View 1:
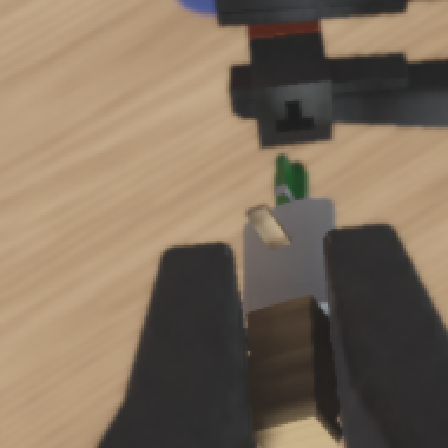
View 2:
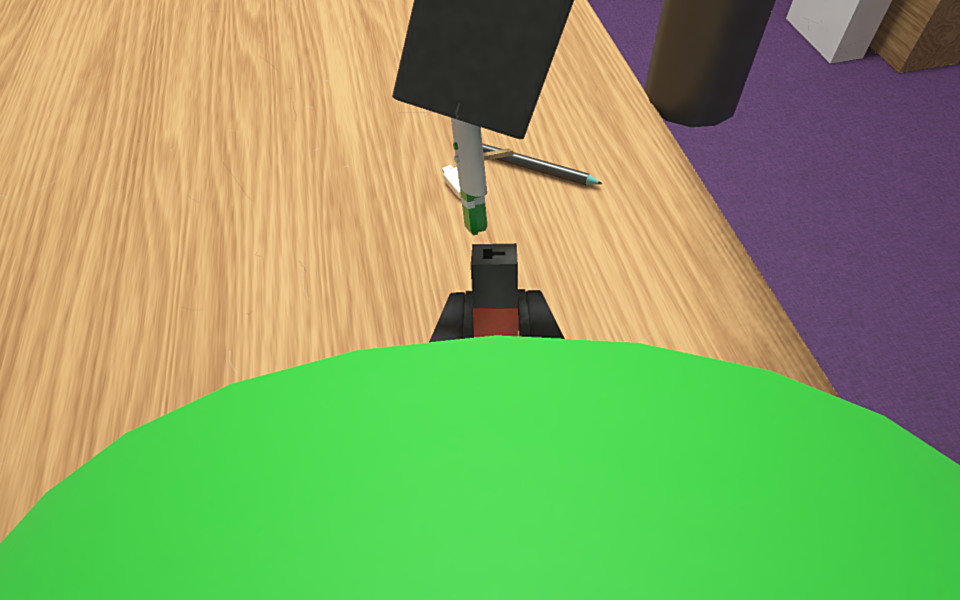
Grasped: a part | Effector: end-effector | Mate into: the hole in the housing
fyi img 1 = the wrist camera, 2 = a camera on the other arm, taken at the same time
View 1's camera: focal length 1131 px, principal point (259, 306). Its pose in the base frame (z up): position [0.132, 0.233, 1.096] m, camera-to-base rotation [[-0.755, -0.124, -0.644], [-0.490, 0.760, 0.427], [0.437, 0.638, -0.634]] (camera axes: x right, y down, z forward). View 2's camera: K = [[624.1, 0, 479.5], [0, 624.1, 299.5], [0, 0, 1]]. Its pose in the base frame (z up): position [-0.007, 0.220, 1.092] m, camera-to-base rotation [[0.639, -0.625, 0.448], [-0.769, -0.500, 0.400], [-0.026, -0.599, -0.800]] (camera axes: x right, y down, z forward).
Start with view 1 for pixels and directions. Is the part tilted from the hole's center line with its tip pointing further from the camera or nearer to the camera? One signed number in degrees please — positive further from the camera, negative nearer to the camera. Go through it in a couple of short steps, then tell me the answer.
Tip at (286, 160)
30 mm back along its center line: (293, 392)
If it were straight, that would be at (313, 377)
The difference has a component of 13.0 px further from the camera
At about 6.56 px/mm, that's 13.0 / 6.56 = 2.0 mm
Its back end leans asin(2.0 / 30) = 4° that way, so its tip points nearer to the camera
So: -4

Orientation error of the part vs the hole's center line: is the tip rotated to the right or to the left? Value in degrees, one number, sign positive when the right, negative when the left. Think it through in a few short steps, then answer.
Tip at (286, 160)
30 mm back along its center line: (293, 392)
If it were straight, that would be at (313, 377)
The difference has a component of 22.7 px to the left
At about 10.82 px/mm, that's 22.7 / 10.82 = 2.1 mm
Its back end leans asin(2.1 / 30) = 4° that way, so its tip points to the right
So: +4

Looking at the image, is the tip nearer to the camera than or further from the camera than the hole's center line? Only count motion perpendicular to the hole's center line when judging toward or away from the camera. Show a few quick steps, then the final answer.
View 1: tip at (286, 160), hole at (294, 116)
View 2: tip at (477, 231), hole at (494, 253)
Let g be the gap along the axis, d the offset away from view 1's camera, and s the offset to the right in view 1
s ≈ -1.5 mm
In view 1 it looks 4.7 mm out along the axis: 0.63 g + 0.77 d + 0.01 s = 4.7
In view 2 it looks 4.1 mm out along the axis: 0.89 g - 0.01 d - 0.45 s = 4.1
Solving: g = 3.9 mm, d = 2.9 mm
So: further

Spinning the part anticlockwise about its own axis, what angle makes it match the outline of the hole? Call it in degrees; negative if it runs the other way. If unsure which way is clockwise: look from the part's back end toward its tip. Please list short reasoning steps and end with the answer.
Across its tip, its midline runs from (275, 164) to (297, 156)
Matched to the hole, that would run from (274, 161) to (299, 160)
So it's rolled about 21° anticlockwise
So: -21

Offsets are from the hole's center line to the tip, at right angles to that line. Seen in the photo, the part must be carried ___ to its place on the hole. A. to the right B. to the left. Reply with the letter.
A

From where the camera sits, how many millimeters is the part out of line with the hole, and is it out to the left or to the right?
1.5 mm, to the left
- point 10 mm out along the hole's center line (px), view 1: (302, 177)
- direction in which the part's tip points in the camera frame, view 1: [-0.01, -0.80, 0.61]
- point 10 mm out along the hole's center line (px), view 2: (492, 202)
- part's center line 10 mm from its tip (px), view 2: (471, 178)
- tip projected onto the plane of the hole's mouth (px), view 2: (478, 250)
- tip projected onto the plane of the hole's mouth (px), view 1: (283, 137)
